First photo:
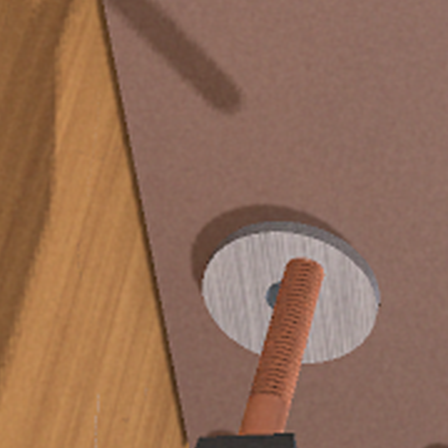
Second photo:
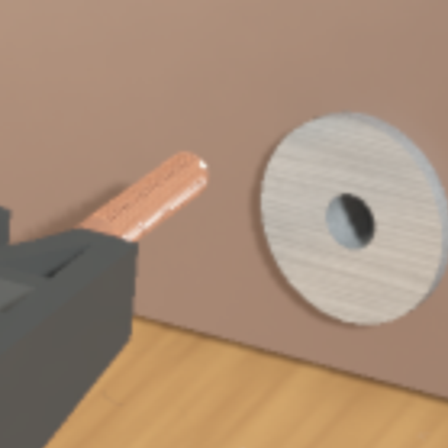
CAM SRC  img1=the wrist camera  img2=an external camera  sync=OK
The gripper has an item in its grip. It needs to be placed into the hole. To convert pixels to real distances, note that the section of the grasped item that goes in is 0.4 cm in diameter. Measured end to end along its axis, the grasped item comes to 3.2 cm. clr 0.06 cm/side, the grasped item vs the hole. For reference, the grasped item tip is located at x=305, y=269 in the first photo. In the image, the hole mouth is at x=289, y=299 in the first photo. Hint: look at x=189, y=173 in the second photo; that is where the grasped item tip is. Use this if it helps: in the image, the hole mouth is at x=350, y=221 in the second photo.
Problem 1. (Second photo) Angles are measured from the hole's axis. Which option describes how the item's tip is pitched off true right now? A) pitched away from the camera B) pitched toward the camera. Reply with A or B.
A
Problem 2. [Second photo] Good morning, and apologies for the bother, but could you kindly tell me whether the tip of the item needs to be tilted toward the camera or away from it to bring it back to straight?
Toward
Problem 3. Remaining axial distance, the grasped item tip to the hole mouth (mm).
8.2 mm
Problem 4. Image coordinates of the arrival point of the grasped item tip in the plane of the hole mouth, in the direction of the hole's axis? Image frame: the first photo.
x=319, y=216
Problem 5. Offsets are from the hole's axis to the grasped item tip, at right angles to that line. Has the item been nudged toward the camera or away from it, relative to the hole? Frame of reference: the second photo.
Away from it
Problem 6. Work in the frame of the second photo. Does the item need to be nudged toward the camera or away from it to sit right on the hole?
Toward it
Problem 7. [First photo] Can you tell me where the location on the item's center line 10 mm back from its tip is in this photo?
x=283, y=350
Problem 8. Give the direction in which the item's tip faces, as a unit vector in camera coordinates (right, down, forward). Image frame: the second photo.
[0.42, -0.49, 0.76]
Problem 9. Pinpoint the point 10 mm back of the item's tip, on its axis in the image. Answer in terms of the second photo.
x=136, y=212
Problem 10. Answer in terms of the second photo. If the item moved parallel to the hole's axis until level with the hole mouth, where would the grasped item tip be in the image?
x=240, y=147
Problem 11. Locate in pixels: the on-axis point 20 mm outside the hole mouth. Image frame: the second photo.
x=225, y=290
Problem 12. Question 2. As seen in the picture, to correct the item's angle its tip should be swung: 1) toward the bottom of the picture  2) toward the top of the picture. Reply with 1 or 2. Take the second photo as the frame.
1
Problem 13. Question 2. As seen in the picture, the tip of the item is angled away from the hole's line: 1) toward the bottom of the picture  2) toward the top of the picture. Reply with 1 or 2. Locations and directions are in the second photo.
2
